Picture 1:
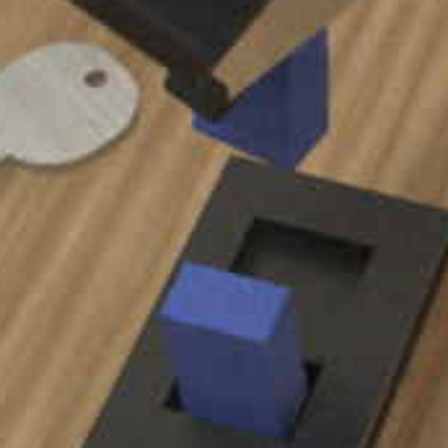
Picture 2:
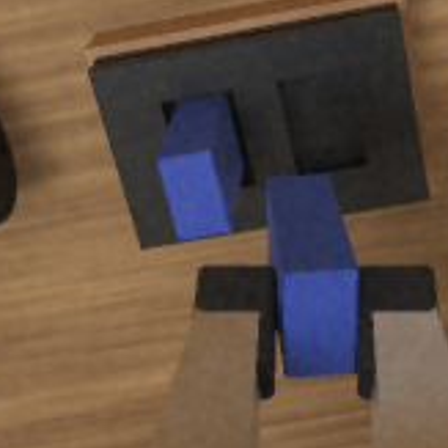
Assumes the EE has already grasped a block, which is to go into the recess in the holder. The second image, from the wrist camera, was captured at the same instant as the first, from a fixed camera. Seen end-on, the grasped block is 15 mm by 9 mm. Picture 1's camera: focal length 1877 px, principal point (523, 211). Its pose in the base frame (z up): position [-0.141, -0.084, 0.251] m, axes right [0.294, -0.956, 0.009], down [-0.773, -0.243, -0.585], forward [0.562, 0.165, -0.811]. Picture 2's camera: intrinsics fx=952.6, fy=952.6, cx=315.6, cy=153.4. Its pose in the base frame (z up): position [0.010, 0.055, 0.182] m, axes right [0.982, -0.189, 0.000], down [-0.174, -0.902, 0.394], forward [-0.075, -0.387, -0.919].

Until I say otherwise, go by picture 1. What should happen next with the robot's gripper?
Swing the block's rear end 5 deg to the left and 5 deg nearer to the camera, pivoting on its tip. Roll it 11 deg anticlockwise, as seen from its rear end. Move the block 2.0 mm to the right and 3.6 mm further from the camera. Then guide it straight in.
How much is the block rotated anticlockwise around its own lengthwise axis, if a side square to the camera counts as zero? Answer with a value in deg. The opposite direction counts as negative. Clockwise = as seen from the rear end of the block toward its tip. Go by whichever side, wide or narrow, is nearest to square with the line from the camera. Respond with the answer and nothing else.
-35
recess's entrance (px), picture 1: (298, 266)
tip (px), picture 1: (261, 132)
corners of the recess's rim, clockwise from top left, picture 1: (254, 215), (375, 247), (344, 319), (220, 286)
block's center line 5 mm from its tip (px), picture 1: (260, 105)
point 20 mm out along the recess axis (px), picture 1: (285, 186)
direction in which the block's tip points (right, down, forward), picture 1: [-0.07, 0.66, 0.74]
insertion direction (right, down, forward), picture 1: [-0.01, 0.59, 0.81]
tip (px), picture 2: (297, 221)
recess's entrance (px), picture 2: (323, 123)
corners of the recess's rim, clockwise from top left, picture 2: (276, 80), (350, 67), (368, 165), (298, 177)
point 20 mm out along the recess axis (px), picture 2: (324, 168)
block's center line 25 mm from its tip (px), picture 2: (318, 314)
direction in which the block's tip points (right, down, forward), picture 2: [-0.12, -0.40, 0.91]
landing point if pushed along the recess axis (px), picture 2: (301, 127)
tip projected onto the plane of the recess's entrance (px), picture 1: (288, 288)
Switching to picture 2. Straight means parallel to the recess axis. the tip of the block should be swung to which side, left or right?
right
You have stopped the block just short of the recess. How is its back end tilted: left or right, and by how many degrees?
Right, 7°
